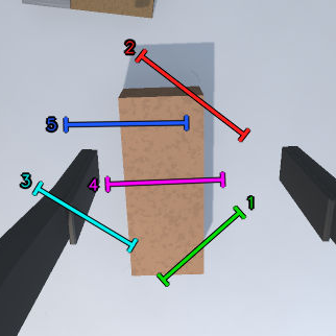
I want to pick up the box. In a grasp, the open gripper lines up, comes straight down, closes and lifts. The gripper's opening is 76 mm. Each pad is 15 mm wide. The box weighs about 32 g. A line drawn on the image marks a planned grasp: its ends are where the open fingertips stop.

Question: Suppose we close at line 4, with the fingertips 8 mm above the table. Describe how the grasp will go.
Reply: It's held firmly, and lifts cleanly.
